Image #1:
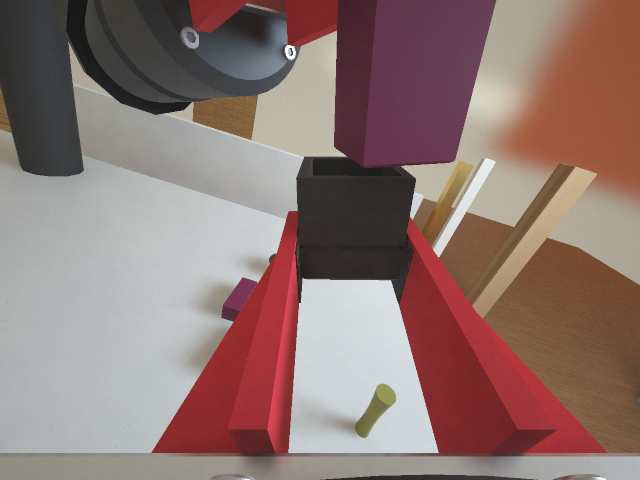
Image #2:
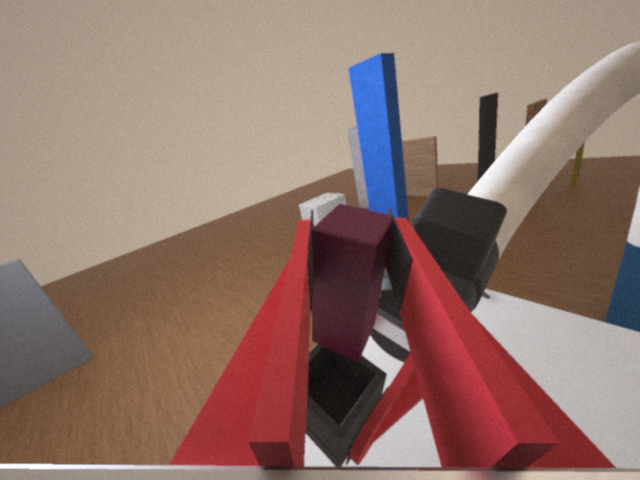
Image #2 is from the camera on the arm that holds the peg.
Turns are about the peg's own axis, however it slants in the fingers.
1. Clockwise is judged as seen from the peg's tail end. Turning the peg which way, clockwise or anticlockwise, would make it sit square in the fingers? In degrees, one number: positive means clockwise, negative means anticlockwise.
-27
